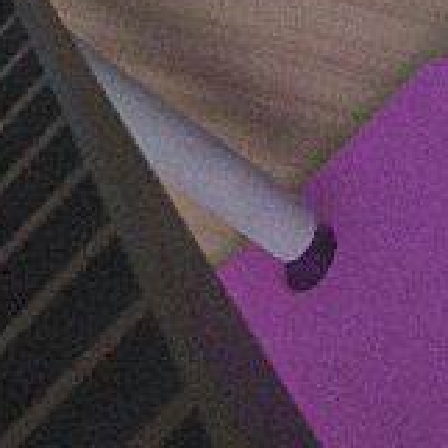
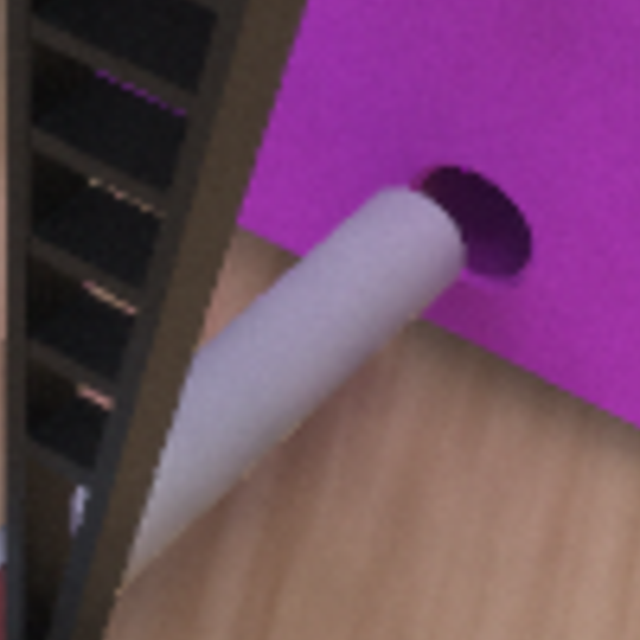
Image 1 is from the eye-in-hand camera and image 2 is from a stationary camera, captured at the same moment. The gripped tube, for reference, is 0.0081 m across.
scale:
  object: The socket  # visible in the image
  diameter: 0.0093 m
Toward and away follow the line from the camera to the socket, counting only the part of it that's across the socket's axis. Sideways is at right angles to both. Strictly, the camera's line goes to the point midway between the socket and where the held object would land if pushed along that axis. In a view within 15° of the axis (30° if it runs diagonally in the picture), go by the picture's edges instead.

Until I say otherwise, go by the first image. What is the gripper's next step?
Tilt the gripped tube's back end 2 deg up in the image and 2 deg away from the camera, pivoting on its leading end. Shift the gripped tube 1.4 mm down in the image and 1.5 mm away from the camera. Then guide it straight in.
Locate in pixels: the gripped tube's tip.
(293, 230)
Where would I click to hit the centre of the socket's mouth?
(306, 254)
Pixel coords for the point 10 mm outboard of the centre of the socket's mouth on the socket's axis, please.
(251, 211)
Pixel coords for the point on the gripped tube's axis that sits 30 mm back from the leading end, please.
(121, 107)
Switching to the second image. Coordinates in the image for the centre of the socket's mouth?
(469, 227)
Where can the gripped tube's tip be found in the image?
(413, 238)
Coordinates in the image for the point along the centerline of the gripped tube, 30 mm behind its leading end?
(177, 452)
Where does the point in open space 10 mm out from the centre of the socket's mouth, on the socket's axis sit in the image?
(392, 299)
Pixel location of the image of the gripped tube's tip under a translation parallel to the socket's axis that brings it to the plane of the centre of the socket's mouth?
(448, 206)
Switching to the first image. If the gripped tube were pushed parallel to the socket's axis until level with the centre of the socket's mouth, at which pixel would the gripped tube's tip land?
(318, 249)
